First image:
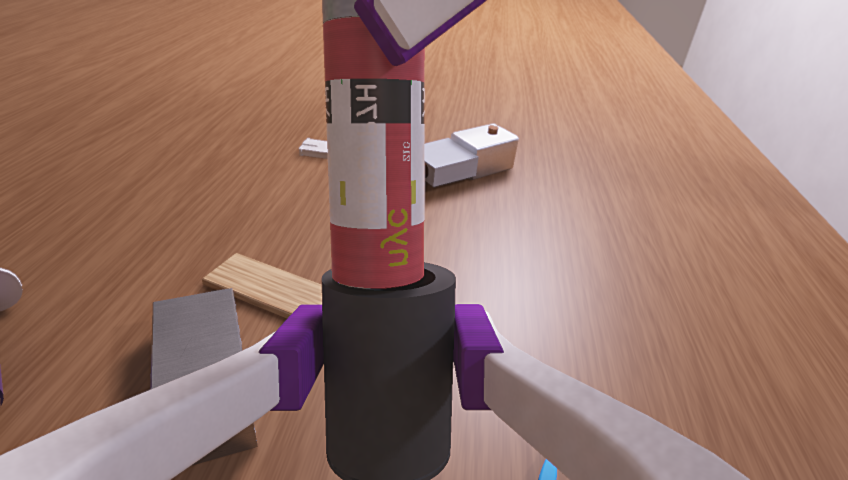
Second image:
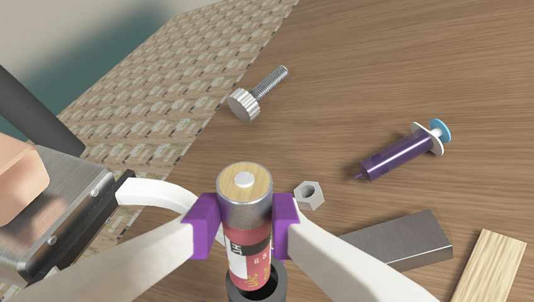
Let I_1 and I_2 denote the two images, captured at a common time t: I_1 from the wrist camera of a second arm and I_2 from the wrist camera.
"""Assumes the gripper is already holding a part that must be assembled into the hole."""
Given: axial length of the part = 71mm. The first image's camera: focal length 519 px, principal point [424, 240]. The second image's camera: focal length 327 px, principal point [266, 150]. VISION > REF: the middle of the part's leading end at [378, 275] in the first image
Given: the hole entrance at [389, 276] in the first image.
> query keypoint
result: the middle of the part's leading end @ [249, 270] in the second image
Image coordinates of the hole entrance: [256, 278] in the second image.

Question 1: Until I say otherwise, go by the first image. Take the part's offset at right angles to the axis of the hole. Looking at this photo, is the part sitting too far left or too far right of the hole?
It's sitting too far left.
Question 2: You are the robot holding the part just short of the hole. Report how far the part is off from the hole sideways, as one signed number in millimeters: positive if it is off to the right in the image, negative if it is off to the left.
-2.6 mm
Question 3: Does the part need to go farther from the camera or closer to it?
Farther from the camera, by 4.2 mm.
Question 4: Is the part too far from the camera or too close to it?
Too close to the camera, by 4.2 mm.
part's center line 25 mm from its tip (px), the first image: [376, 166]
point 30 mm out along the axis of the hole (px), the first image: [389, 148]
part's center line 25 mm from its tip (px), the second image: [248, 245]
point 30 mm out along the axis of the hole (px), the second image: [255, 248]
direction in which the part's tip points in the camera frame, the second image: [-0.01, 0.73, 0.69]
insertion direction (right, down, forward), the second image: [0.00, 0.72, 0.70]
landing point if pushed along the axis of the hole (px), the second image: [250, 272]
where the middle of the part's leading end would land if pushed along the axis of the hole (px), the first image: [378, 281]
